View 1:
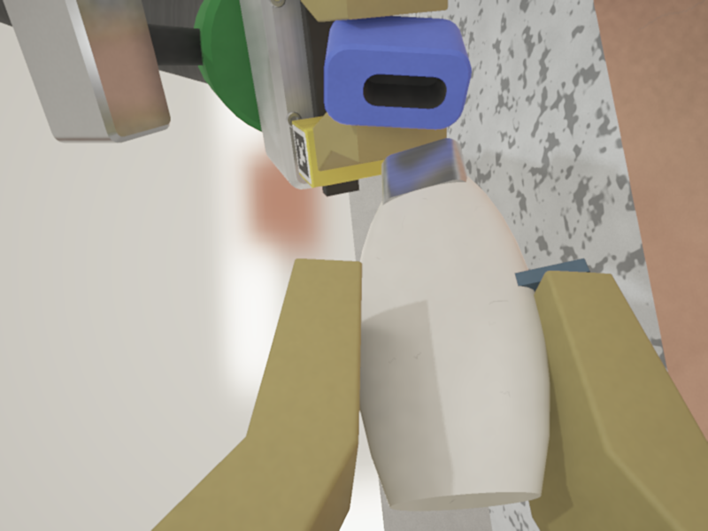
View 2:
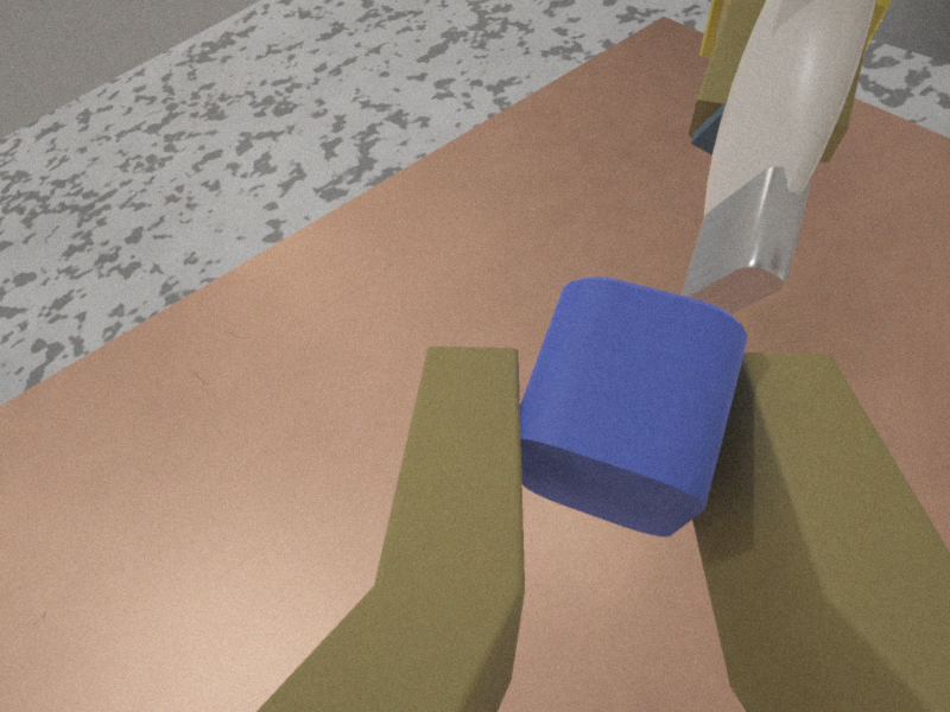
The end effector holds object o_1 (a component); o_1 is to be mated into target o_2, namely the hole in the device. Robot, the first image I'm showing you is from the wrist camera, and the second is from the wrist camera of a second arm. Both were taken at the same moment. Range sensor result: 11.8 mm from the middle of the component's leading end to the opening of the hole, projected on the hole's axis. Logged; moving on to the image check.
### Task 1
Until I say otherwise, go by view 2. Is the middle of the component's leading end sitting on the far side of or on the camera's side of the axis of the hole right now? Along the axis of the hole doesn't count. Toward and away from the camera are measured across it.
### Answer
far side
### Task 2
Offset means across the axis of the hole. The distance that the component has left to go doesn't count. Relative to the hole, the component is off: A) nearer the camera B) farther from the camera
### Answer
B
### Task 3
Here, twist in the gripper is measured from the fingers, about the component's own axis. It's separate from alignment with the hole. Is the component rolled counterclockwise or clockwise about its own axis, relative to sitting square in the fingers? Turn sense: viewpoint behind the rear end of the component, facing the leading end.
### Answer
counterclockwise
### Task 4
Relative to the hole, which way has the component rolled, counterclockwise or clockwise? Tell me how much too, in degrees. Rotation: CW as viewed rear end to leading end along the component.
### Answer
counterclockwise, 24°
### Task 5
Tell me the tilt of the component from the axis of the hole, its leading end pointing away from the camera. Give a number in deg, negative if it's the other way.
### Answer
0
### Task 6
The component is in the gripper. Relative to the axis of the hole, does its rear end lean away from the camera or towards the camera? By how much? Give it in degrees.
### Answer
0°
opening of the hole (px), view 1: (404, 91)
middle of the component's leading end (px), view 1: (420, 158)
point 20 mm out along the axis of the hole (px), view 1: (410, 148)
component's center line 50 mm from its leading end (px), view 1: (449, 393)
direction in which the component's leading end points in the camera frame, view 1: [0.03, -0.73, 0.68]
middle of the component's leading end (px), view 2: (727, 295)
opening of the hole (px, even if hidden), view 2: (640, 356)
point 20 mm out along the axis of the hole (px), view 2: (686, 206)
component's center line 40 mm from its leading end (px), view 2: (795, 43)
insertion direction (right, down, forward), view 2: [-0.35, 0.88, -0.31]
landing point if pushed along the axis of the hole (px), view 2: (703, 387)
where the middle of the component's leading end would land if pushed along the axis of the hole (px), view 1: (416, 125)
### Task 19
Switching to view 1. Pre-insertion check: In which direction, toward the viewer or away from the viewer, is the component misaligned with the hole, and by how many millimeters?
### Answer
Away from the viewer, 7.9 mm
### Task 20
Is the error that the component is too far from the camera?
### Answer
Yes
